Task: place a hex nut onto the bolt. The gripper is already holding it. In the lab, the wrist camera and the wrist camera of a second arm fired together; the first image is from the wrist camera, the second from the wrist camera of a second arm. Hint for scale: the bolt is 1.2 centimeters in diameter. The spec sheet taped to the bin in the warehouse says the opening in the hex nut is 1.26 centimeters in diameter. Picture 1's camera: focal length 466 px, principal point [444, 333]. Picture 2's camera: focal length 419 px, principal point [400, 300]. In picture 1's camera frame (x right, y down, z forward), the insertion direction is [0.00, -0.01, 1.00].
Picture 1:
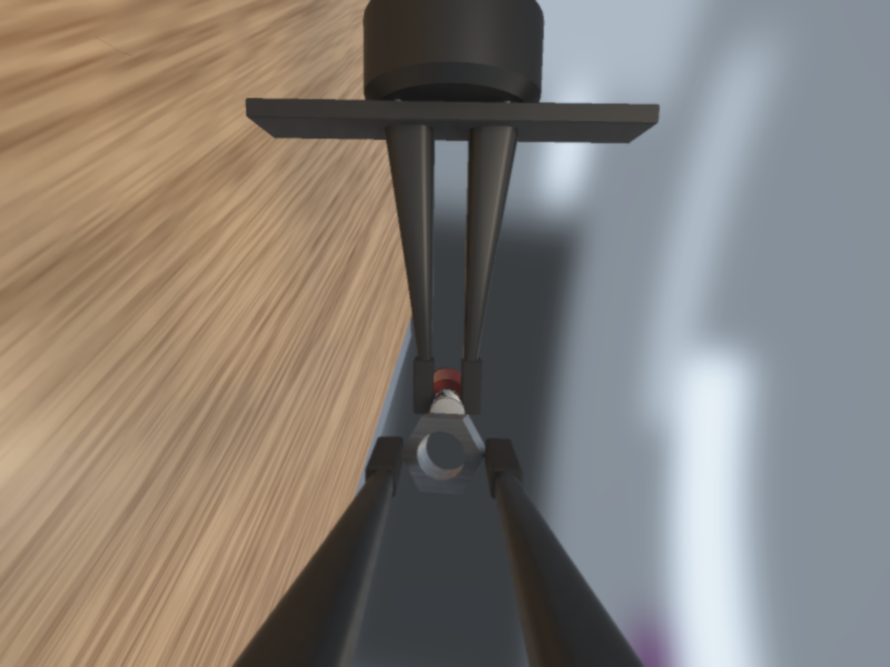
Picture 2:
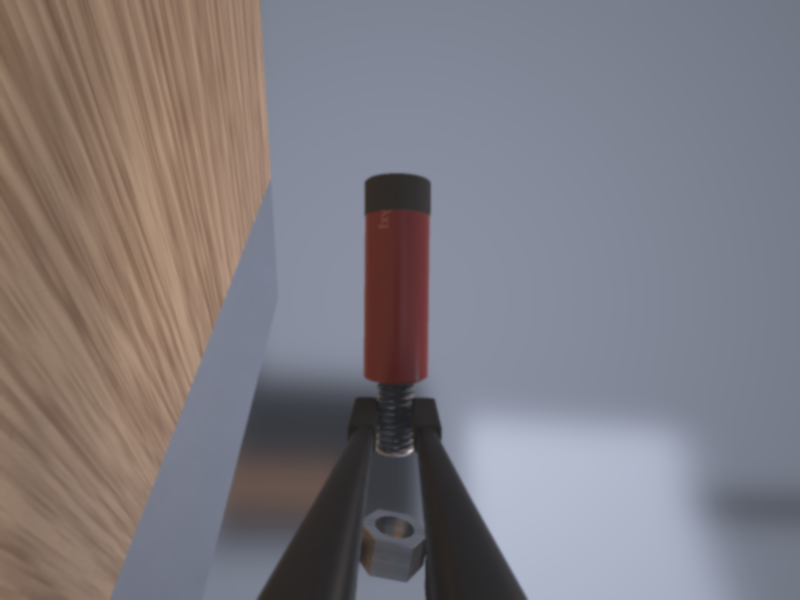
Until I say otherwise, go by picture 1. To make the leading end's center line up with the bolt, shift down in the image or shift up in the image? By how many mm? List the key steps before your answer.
Leading end at [447, 447], bolt at [447, 414]
Gap along the axis ≈ 26.0 mm
Pushed straight on, it lands at [447, 427]
Its miss has a component of 13.5 px down in the image
Scale that way ≈ 2.95 px/mm
Offset = 13.5 / 2.95 = 4.6 mm
Answer: 4.6 mm up
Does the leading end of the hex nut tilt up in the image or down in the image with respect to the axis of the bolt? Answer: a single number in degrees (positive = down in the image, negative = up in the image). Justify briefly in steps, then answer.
Leading end at [447, 447]
10 mm back along its center line: [441, 455]
If it were straight, that would be at [448, 457]
The difference has a component of 1.4 px up in the image
At about 3.82 px/mm, that's 1.4 / 3.82 = 0.4 mm
Its tail end leans asin(0.4 / 10) = 2° that way, so its leading end points down in the image
Answer: 2
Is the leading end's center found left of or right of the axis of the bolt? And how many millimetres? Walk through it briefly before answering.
Leading end at [447, 447], bolt at [447, 414]
Gap along the axis ≈ 26.0 mm
Pushed straight on, it lands at [447, 427]
Its miss has a component of 0.3 px right
Scale that way ≈ 2.96 px/mm
Offset = 0.3 / 2.96 = 0.1 mm
Answer: 0.1 mm right
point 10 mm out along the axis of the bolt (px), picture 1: [447, 420]
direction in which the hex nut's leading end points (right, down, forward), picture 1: [0.18, 0.03, 0.98]
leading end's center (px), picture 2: [394, 526]
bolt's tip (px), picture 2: [394, 449]
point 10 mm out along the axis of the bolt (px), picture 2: [394, 482]
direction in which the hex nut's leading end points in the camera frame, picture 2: [0.19, -0.98, 0.02]
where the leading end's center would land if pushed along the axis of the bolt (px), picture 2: [395, 443]
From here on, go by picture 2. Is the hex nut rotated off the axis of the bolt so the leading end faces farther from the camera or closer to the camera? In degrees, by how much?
2 degrees farther
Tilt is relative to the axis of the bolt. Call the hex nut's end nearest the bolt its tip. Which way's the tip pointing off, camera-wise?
Away from the camera.
